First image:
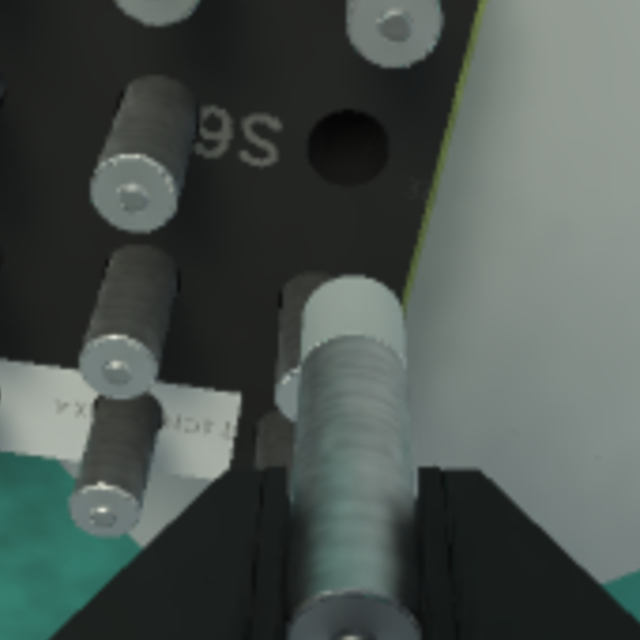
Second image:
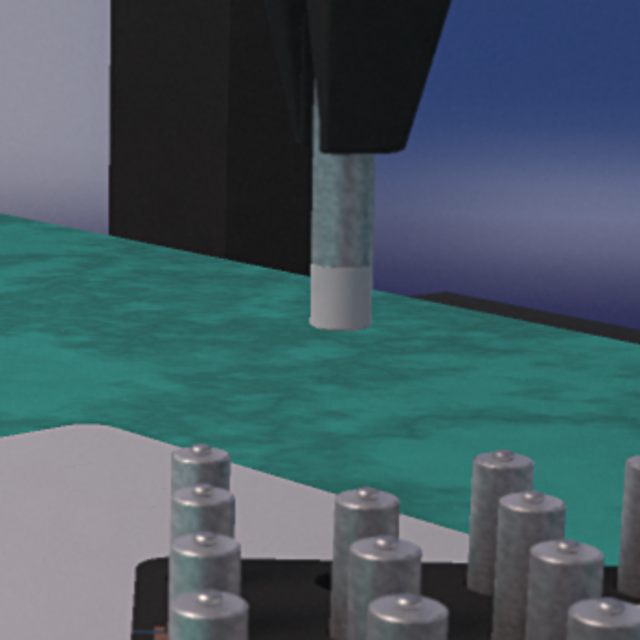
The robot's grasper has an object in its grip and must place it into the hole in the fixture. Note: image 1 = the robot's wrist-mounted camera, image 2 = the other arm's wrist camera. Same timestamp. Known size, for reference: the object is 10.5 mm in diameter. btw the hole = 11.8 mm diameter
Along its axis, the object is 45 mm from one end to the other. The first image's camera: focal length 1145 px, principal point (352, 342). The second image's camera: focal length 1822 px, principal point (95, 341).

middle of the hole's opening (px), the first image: (348, 148)
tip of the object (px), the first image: (352, 317)
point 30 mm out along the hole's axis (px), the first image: (350, 258)
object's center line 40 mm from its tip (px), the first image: (352, 601)
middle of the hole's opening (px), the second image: (347, 582)
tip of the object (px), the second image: (340, 325)
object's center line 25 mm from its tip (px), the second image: (343, 182)
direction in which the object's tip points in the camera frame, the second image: [0.01, 0.98, 0.20]
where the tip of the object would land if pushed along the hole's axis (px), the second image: (331, 582)
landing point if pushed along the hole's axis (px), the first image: (349, 130)

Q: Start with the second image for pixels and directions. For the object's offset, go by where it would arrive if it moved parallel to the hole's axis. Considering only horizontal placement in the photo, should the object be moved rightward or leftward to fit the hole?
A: It should be moved rightward.

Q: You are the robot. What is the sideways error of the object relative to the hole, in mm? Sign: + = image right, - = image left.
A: -2.7 mm

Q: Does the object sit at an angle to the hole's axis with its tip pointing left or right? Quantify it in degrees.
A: right, 1°

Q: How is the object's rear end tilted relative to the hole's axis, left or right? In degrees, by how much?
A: left, 1°

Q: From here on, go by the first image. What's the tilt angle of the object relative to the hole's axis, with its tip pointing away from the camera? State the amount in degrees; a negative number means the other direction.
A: +1
